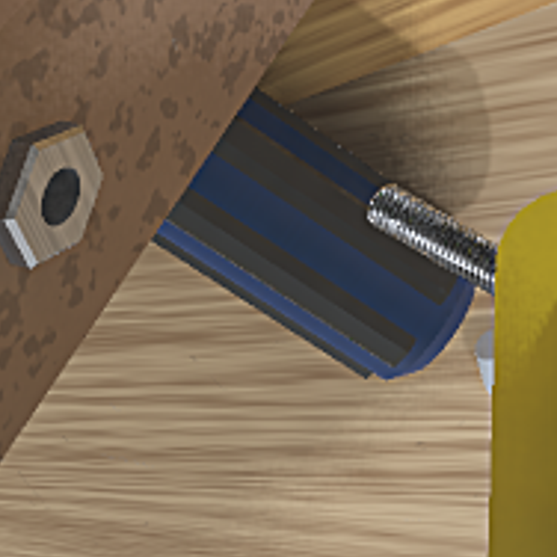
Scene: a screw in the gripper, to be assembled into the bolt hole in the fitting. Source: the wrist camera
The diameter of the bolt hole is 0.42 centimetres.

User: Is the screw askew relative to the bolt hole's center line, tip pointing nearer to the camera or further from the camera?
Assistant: Further
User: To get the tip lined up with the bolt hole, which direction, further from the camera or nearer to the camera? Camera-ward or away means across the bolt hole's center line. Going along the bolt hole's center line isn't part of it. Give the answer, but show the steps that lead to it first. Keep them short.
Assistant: Tip at (382, 203), bolt hole at (61, 196)
Gap along the axis ≈ 22.0 mm
Pushed straight in, it lands at (96, 140)
Its miss has a component of 17.8 px further from the camera
Scale that way ≈ 8.32 px/mm
Offset = 17.8 / 8.32 = 2.1 mm
So: Nearer
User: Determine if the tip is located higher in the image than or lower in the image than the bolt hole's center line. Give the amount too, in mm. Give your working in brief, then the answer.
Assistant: Tip at (382, 203), bolt hole at (61, 196)
Gap along the axis ≈ 22.0 mm
Pushed straight in, it lands at (96, 140)
Its miss has a component of 62.4 px toward the top of the picture
Scale that way ≈ 14.52 px/mm
Offset = 62.4 / 14.52 = 4.3 mm
So: Higher, 4.3 mm
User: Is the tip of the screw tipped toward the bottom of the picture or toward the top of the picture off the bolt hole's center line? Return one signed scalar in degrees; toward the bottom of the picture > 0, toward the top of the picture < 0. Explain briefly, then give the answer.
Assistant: Tip at (382, 203)
10 mm back along its center line: (497, 271)
If it were straight, that would be at (525, 235)
The difference has a component of 41.5 px toward the bottom of the picture
At about 15.89 px/mm, that's 41.5 / 15.89 = 2.6 mm
Its back end leans asin(2.6 / 10) = 15° that way, so its tip points toward the top of the picture
So: -15
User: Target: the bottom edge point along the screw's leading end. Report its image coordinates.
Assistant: (372, 224)
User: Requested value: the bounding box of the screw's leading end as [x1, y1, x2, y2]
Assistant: [366, 183, 398, 224]
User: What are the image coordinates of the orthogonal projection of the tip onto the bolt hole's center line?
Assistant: (356, 266)
